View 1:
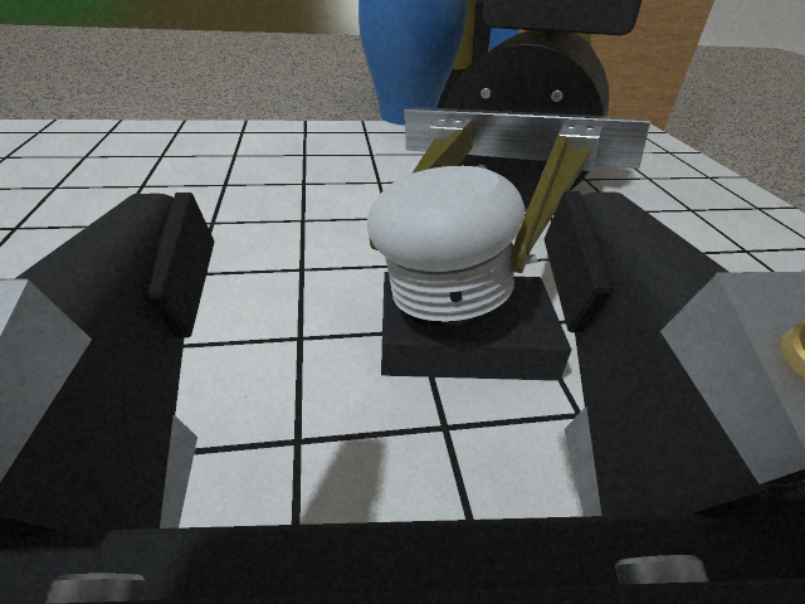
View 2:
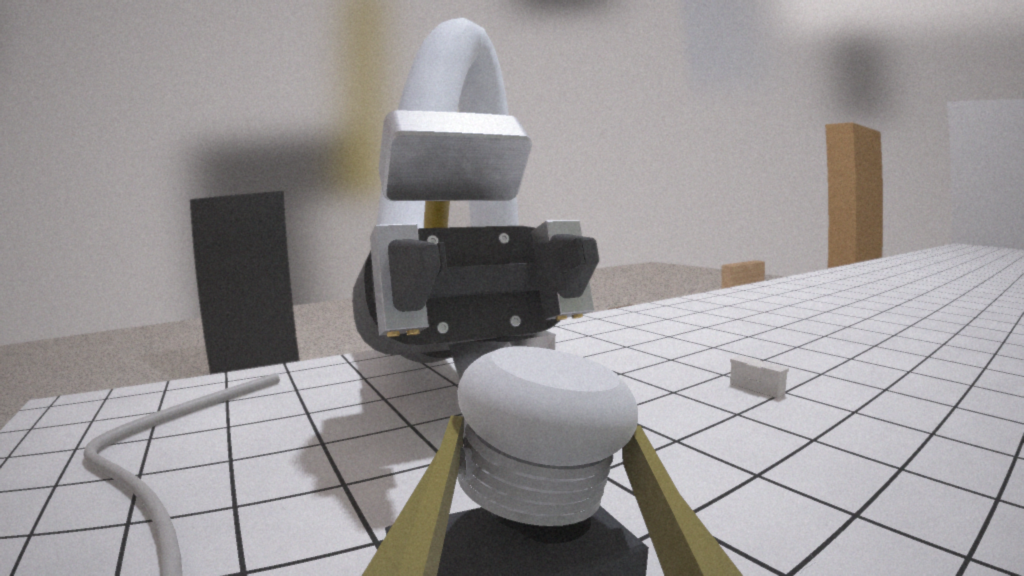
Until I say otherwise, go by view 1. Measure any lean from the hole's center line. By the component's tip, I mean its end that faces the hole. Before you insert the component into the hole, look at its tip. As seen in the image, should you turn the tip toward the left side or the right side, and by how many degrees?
The left side, 13 degrees
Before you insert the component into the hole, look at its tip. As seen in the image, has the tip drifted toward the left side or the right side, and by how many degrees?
The right side, 13 degrees
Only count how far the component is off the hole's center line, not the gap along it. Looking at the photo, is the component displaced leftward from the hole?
No
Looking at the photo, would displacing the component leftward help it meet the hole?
Yes
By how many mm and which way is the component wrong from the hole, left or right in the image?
8.0 mm right
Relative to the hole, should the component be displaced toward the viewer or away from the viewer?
Away from the viewer
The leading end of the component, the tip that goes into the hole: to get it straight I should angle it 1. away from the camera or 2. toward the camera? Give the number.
1
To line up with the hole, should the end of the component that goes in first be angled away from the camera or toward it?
away
